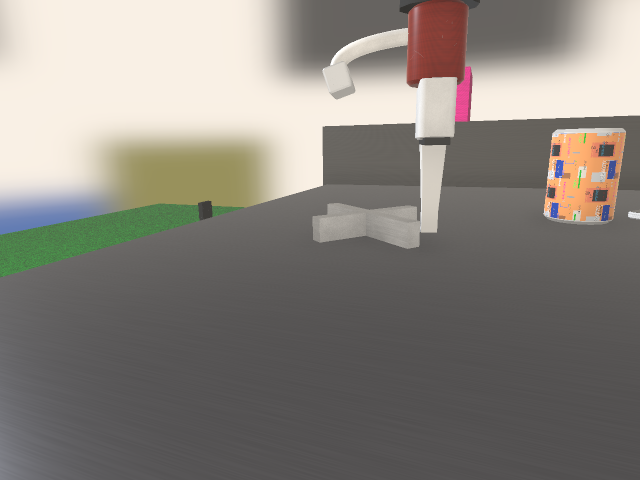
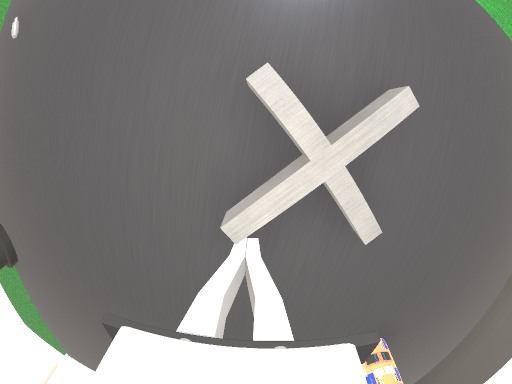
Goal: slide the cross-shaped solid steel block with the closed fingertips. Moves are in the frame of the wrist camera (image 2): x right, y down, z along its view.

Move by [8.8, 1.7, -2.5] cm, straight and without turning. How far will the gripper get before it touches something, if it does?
All the way
